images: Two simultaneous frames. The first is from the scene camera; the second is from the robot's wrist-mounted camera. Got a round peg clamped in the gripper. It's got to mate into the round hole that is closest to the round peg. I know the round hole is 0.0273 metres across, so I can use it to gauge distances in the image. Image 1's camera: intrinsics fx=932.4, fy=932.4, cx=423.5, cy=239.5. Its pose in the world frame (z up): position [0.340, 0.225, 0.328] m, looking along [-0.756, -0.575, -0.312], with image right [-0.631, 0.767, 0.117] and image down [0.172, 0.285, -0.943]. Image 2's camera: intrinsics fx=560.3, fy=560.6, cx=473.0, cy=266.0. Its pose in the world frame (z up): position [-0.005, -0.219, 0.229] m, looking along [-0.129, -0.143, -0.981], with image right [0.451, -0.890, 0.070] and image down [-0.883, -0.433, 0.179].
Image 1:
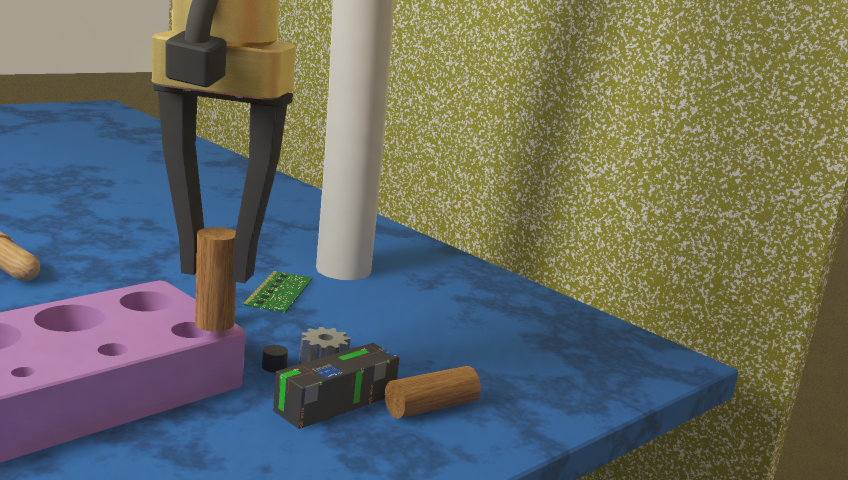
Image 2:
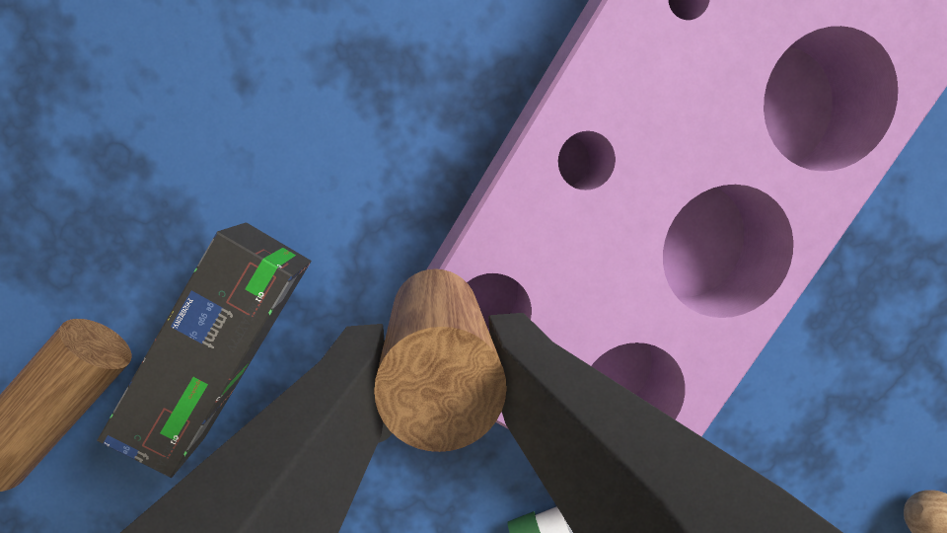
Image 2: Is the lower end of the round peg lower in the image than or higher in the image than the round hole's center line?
higher
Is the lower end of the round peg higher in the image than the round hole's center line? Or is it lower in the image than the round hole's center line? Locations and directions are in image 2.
higher
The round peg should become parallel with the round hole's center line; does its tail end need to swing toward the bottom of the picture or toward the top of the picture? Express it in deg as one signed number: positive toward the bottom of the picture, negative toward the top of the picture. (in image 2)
1
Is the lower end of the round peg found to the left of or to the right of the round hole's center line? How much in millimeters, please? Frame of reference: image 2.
left, 19.1 mm
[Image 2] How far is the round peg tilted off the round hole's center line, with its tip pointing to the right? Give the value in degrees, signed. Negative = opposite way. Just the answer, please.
-1
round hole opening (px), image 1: [191, 329]
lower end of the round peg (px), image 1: [214, 323]
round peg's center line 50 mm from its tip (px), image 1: [217, 255]
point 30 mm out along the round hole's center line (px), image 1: [192, 290]
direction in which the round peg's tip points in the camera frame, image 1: [-0.10, 0.94, 0.32]
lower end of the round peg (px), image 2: [435, 310]
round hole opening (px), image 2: [491, 312]
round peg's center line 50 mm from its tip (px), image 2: [439, 364]
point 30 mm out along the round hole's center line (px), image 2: [502, 339]
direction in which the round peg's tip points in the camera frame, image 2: [-0.08, -0.17, 0.98]
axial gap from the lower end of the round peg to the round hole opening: 10.5 mm
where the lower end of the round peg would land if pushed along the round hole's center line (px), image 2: [435, 302]
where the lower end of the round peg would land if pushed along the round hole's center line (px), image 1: [214, 337]
